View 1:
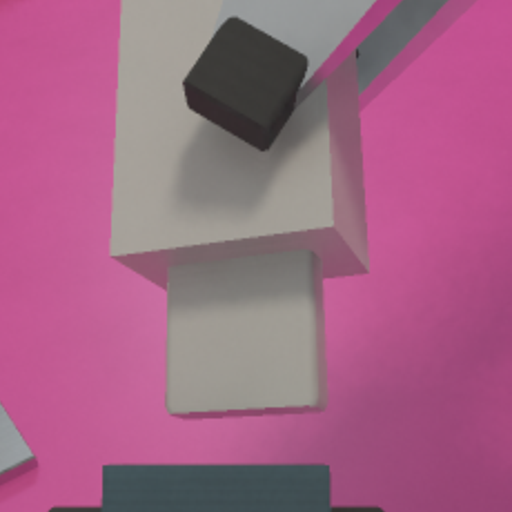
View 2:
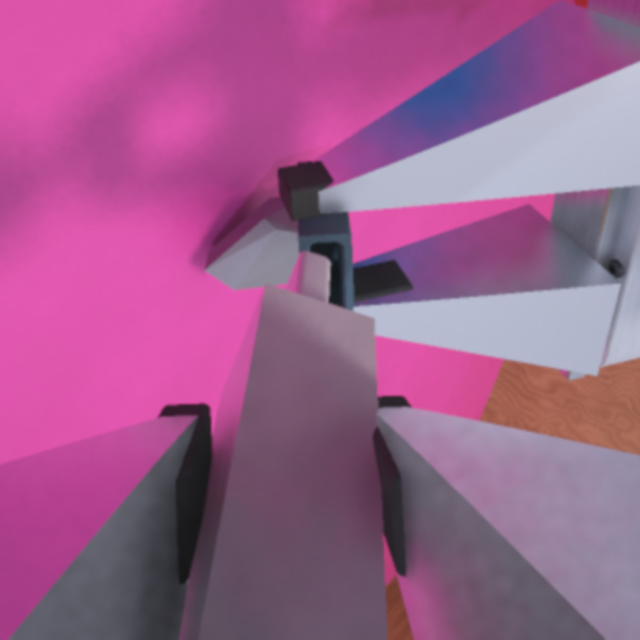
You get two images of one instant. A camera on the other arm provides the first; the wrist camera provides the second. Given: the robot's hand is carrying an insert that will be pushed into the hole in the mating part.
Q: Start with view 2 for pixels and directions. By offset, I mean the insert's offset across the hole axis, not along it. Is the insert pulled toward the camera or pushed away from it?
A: pulled
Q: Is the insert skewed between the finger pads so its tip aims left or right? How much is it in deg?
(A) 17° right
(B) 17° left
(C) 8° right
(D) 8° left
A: C
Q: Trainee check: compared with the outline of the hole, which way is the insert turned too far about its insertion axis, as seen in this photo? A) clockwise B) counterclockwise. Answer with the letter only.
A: A
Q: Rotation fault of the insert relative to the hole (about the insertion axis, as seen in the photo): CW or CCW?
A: CW
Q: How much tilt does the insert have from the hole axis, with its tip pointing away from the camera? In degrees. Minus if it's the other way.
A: 0
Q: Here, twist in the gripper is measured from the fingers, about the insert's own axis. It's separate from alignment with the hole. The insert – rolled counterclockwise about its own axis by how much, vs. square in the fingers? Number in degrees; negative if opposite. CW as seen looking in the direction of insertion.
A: -20
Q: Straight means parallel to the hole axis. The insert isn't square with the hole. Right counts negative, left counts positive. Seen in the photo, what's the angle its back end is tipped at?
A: 5°
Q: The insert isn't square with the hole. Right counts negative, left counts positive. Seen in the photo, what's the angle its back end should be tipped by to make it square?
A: -5°
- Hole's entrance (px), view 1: [216, 464]
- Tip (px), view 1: [245, 412]
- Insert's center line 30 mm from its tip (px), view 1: [243, 195]
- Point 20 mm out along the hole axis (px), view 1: [216, 298]
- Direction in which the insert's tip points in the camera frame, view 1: [0.00, 0.94, -0.33]
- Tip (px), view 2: [301, 288]
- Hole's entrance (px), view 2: [327, 281]
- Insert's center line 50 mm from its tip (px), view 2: [275, 512]
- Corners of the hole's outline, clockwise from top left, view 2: [308, 244], [341, 242], [344, 315], [313, 317]
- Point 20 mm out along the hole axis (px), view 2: [332, 346]
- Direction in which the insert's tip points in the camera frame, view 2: [0.13, -0.51, 0.85]
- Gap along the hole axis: 6 mm
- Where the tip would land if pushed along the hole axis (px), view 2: [300, 269]
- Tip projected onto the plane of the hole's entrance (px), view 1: [246, 464]
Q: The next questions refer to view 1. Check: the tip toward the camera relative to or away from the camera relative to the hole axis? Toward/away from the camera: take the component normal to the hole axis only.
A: Away
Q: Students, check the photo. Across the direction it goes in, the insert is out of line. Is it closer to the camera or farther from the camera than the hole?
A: Farther
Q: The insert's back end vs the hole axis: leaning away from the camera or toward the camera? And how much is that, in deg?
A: Away, 5°
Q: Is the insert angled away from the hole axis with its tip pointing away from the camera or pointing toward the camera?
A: Toward
